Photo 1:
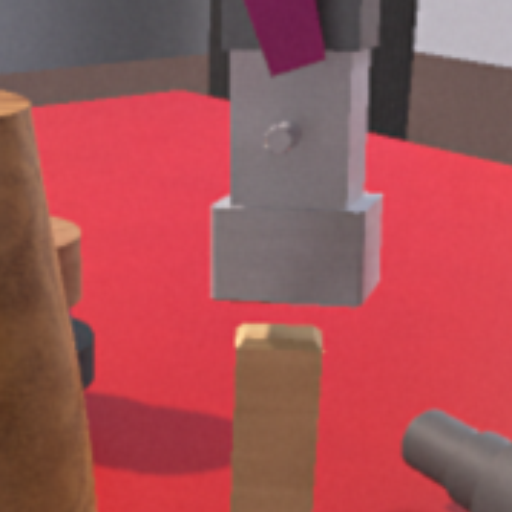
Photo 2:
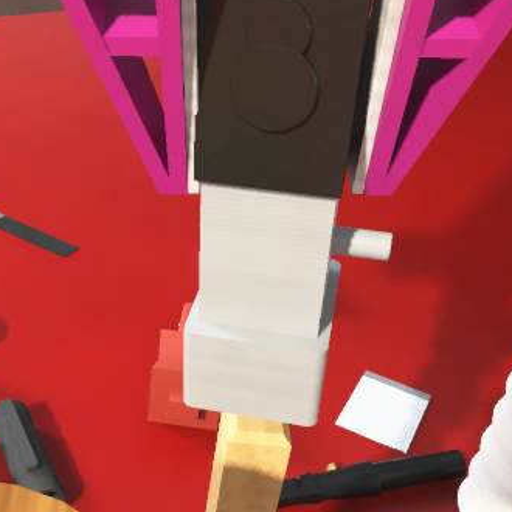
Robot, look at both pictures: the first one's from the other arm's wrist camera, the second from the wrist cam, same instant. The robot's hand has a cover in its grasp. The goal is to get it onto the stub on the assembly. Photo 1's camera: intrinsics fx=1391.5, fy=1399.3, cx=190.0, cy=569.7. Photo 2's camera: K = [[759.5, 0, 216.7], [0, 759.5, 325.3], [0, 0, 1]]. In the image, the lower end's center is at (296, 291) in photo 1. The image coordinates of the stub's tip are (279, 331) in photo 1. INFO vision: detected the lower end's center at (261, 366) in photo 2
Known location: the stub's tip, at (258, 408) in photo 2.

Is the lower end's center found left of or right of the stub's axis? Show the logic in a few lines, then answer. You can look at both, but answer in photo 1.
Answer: Lower end at (296, 291), stub at (279, 331)
Gap along the axis ≈ 5.1 mm
Pushed straight on, it lands at (294, 331)
Its miss has a component of 15.0 px right
Scale that way ≈ 7.88 px/mm
Offset = 15.0 / 7.88 = 1.9 mm
Answer: right
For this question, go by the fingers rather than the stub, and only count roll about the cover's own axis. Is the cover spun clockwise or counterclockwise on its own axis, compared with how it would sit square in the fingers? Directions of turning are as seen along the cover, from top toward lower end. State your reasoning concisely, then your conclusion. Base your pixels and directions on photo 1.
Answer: Across its lower end, its midline runs from (224, 288) to (371, 295)
Square in the fingers, that would run from (222, 291) to (371, 291)
So it's rolled about 12° clockwise
Answer: clockwise
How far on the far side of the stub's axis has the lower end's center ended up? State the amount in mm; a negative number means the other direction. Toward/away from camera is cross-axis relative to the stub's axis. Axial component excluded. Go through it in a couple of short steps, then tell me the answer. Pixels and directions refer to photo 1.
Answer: Photo 1: lower end at (296, 291), stub at (279, 331)
Photo 2: lower end at (261, 366), stub at (258, 408)
Let g be the gap along the axis, d the offset away from photo 1's camera, and s the offset to the right in photo 1
s ≈ 1.9 mm
In photo 1 it looks 5.0 mm out along the axis: 0.95 g + 0.31 d = 5.0
In photo 2 it looks -0.7 mm across the axis (right is positive): -0.99 d - 0.16 s = -0.7
Solving: g = 5.1 mm, d = 0.4 mm
Answer: 0.4
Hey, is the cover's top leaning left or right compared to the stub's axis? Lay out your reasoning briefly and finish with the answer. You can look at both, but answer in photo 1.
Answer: Lower end at (296, 291)
20 mm back along its center line: (300, 124)
If it were straight, that would be at (305, 126)
The difference has a component of 5.7 px left
At about 8.4 px/mm, that's 5.7 / 8.4 = 0.7 mm
Its top leans asin(0.7 / 20) = 2° that way, so its lower end points right
Answer: left
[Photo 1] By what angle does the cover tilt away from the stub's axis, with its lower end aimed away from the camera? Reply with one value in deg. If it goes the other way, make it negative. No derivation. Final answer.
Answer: -5
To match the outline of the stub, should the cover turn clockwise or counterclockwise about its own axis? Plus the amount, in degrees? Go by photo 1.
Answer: 12° counterclockwise
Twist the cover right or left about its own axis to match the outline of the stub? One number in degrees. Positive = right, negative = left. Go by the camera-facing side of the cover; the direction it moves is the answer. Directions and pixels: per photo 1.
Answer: 12
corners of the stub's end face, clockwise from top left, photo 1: (245, 323), (313, 325), (314, 339), (244, 337)
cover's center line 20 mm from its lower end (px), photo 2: (272, 226)
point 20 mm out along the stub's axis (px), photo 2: (285, 274)
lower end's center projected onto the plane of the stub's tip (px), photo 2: (255, 397)
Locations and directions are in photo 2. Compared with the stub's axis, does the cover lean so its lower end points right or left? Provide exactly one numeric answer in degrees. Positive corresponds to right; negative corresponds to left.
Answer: 5
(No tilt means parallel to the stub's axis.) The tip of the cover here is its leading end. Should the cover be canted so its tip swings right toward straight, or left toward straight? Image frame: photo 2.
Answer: Left
